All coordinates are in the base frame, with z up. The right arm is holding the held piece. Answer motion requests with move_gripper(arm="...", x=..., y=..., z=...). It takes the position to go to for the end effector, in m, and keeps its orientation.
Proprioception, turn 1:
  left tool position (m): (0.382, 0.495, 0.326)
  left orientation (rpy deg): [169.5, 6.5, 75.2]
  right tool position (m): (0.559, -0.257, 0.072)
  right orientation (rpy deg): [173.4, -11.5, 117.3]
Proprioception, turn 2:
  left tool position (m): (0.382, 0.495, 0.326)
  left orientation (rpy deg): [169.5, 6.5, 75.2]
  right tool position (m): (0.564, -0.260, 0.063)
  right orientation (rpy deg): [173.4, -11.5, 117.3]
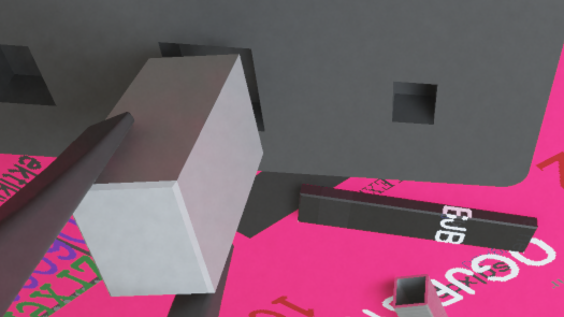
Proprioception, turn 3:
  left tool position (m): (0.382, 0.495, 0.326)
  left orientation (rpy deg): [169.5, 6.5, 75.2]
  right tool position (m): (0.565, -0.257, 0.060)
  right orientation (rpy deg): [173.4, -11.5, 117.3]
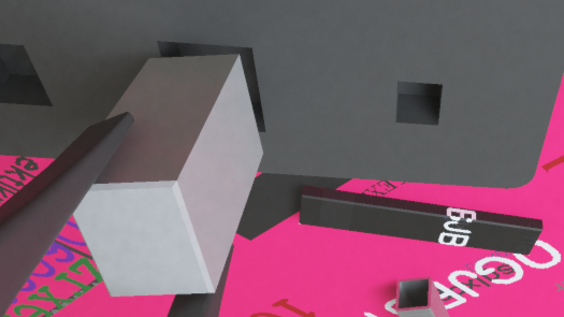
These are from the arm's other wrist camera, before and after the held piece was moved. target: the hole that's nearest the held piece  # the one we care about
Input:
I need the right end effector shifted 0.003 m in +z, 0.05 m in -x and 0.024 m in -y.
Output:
move_gripper(arm="right", x=0.515, y=-0.281, z=0.063)

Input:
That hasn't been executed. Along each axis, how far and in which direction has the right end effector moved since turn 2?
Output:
(0.001, 0.003, -0.003)
